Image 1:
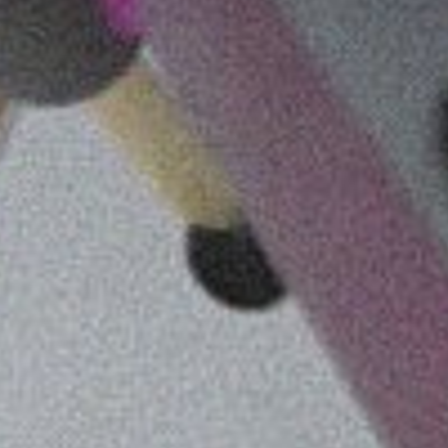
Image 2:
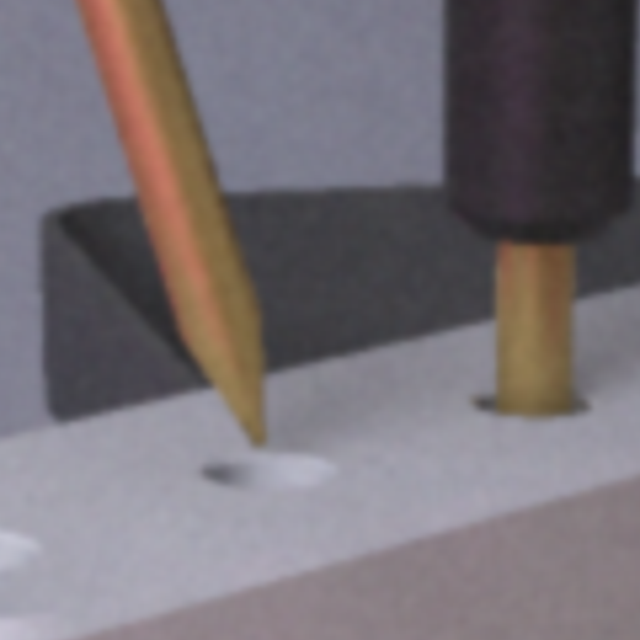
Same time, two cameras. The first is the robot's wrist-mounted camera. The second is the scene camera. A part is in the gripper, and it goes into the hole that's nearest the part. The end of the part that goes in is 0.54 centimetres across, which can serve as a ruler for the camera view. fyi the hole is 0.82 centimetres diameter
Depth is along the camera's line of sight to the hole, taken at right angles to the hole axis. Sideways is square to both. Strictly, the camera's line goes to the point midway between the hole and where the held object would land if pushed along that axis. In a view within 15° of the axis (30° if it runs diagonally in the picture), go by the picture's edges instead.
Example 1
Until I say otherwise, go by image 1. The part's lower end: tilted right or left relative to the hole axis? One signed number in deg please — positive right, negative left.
19
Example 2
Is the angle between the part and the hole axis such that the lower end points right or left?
Right
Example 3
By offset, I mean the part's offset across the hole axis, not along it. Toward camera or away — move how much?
0.9 mm toward the camera.
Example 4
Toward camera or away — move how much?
0.9 mm toward the camera.
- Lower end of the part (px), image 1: (226, 223)
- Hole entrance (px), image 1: (242, 248)
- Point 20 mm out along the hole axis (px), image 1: (265, 168)
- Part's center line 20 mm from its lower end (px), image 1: (148, 124)
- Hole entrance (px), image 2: (269, 471)
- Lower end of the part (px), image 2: (260, 445)
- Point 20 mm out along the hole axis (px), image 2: (267, 160)
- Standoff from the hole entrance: 1.2 mm
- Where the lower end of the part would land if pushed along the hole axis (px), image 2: (260, 464)
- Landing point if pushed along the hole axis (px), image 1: (225, 227)
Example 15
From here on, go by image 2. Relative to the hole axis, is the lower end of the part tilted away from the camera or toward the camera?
Toward
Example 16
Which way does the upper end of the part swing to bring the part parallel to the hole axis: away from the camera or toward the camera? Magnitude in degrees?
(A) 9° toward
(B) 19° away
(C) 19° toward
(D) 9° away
A
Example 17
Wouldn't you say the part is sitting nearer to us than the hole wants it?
No
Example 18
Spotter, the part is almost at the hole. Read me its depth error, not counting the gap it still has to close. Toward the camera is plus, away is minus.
-1.7 mm
